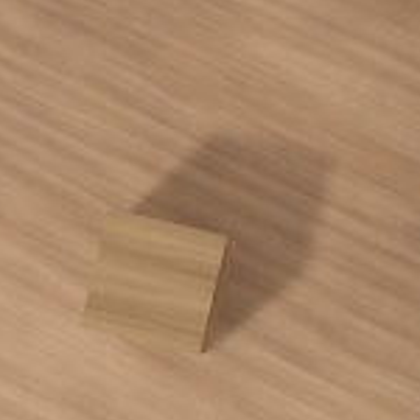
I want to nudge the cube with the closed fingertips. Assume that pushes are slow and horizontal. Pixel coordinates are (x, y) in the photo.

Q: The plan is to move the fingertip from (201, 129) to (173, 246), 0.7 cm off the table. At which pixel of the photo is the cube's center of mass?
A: (160, 282)

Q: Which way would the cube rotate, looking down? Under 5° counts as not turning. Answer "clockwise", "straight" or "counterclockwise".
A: straight
